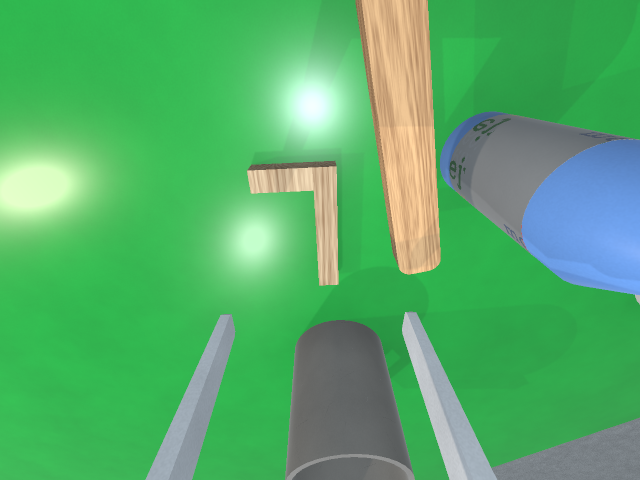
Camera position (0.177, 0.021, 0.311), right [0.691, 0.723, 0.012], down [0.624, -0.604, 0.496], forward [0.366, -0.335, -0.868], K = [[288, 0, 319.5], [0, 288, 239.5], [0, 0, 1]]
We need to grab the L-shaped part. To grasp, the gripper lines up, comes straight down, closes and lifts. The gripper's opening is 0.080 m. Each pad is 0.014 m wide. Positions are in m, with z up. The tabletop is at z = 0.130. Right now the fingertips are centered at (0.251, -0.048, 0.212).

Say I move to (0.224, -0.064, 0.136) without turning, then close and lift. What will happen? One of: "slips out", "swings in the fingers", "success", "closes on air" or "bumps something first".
bumps something first

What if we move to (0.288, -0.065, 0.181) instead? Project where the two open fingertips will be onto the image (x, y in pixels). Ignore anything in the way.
(276, 330) and (402, 328)

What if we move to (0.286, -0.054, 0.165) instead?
(288, 301) and (409, 299)

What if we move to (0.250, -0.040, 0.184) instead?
(255, 277) and (402, 275)

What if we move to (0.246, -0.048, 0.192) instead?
(235, 290) and (388, 288)

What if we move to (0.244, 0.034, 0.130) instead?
(341, 149) and (471, 148)

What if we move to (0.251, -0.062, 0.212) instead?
(217, 337) and (381, 334)

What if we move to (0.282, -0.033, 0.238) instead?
(302, 390) and (494, 387)

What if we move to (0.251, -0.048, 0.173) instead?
(249, 273) and (386, 271)
